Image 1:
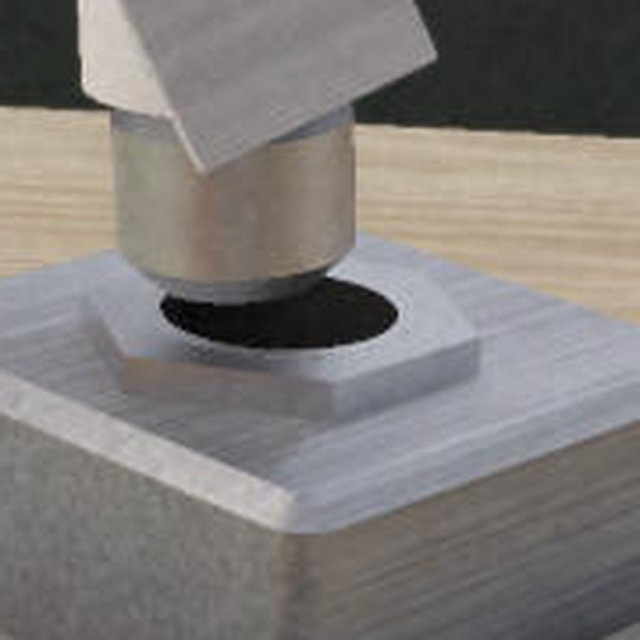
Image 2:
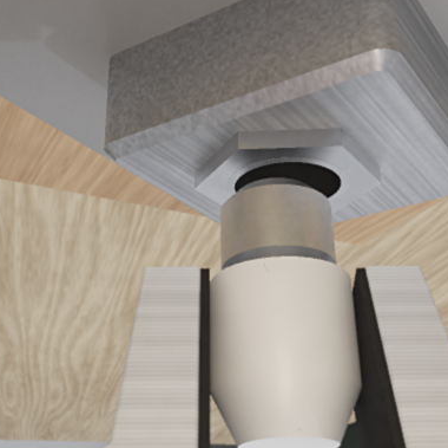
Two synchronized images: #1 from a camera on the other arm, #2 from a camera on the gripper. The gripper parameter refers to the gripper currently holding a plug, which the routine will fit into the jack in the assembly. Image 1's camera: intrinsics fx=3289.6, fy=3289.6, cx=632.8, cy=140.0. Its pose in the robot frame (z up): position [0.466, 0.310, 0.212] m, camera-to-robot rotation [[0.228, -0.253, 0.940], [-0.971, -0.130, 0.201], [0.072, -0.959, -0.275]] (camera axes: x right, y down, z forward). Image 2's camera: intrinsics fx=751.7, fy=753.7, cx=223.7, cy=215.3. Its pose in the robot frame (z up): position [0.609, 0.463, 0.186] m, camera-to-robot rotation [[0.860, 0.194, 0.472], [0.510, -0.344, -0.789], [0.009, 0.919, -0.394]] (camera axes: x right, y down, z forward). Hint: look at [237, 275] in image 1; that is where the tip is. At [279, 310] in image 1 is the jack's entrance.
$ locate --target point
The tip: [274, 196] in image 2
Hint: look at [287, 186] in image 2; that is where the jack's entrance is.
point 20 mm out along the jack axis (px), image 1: [292, 31]
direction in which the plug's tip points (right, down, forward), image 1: [-0.01, 0.96, 0.28]
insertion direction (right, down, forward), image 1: [-0.07, 0.96, 0.28]
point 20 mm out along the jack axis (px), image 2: [293, 312]
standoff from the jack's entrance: 3 mm
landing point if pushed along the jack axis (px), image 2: [273, 176]
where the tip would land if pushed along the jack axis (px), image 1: [235, 323]
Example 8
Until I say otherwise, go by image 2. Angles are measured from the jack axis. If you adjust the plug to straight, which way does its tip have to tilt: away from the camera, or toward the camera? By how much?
Toward the camera, 3.7 degrees
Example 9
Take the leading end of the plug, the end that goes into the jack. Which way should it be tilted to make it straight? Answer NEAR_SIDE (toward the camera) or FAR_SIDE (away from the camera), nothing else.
NEAR_SIDE
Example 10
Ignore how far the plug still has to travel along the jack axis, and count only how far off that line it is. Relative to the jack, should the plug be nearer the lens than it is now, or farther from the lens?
Farther
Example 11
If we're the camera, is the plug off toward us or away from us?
toward us
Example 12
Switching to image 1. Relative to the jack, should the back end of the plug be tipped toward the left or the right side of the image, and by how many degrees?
Toward the right side, 3.8 degrees
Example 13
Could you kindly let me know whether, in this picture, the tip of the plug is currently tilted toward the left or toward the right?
The tip is tilted toward the right.
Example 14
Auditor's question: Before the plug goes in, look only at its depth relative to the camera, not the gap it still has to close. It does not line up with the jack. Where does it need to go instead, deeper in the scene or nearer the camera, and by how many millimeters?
Deeper in the scene, 3 mm
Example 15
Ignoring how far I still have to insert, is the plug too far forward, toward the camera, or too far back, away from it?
It's too far forward.
